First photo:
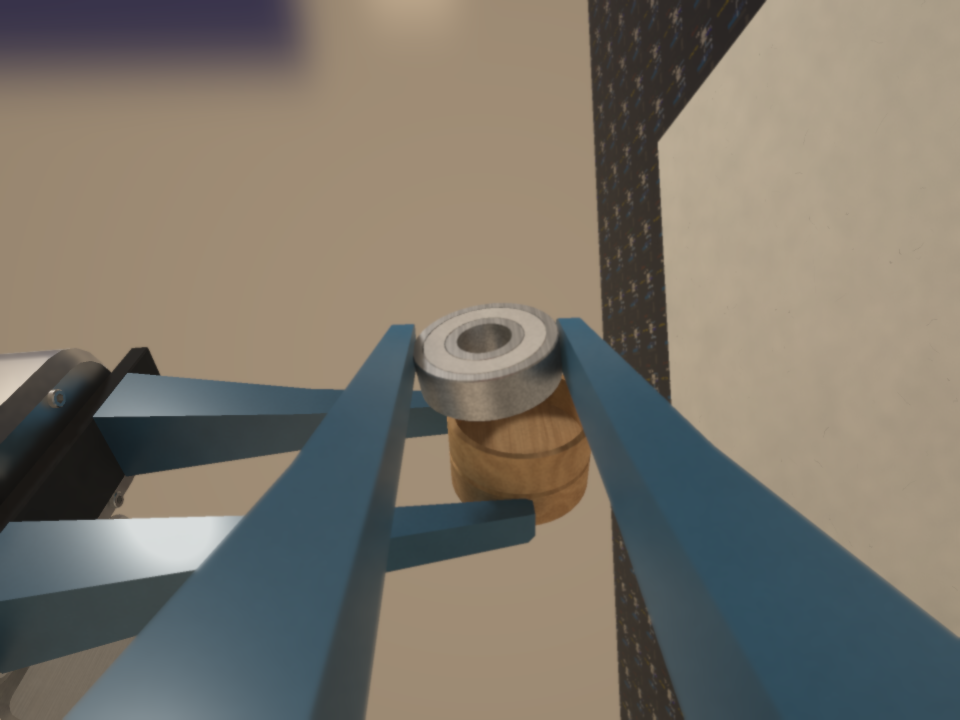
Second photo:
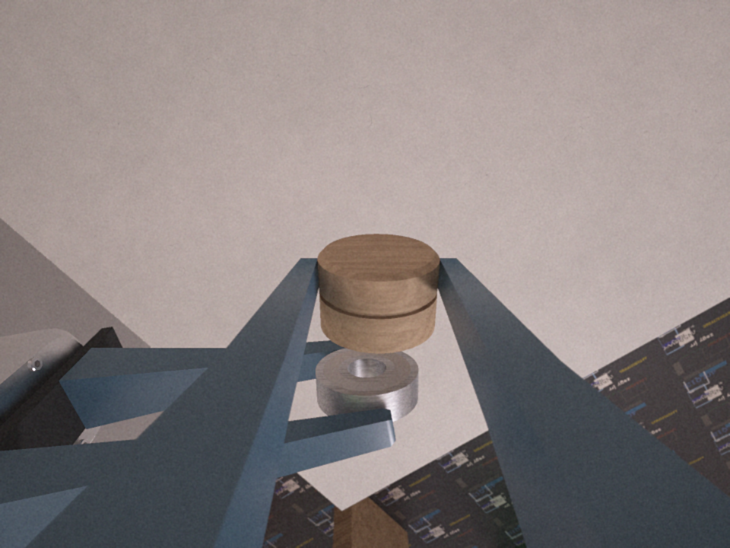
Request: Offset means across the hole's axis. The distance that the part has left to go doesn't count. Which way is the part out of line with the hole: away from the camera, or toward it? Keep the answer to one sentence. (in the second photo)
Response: It is out of line toward the camera.

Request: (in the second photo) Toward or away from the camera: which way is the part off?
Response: Toward the camera

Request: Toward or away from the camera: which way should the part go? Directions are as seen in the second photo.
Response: Away from the camera

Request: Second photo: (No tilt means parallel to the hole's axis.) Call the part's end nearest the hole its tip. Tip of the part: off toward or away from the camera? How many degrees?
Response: Away, 8°

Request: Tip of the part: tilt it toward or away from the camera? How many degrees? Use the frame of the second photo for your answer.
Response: Toward, 8°

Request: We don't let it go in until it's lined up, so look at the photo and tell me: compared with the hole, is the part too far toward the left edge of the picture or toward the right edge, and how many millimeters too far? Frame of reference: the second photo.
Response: Toward the left edge, 3.2 mm

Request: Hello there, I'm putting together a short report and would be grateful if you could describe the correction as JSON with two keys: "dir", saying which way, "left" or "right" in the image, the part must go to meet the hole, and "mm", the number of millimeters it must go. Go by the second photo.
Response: {"dir": "right", "mm": 3.2}

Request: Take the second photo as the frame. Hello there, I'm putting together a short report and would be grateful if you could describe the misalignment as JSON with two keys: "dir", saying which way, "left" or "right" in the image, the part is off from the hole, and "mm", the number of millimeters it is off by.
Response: {"dir": "left", "mm": 3.2}
